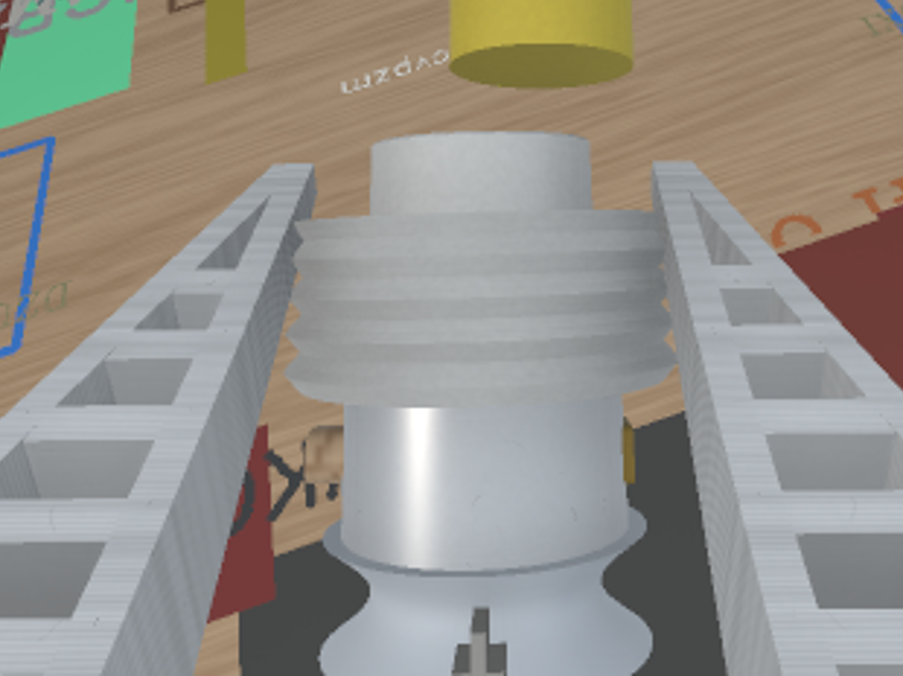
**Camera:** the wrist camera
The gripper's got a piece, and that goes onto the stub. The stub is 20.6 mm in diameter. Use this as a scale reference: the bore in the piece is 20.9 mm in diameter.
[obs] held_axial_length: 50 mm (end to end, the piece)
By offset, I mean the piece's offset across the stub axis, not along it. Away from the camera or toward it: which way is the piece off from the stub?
away
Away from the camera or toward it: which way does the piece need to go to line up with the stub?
toward
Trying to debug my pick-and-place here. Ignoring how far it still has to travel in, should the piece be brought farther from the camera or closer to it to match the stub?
Closer
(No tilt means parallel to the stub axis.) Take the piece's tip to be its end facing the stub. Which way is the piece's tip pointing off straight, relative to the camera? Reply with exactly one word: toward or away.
toward
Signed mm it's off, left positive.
6.8 mm
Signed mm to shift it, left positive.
-6.8 mm
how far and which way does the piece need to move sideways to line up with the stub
6.8 mm right
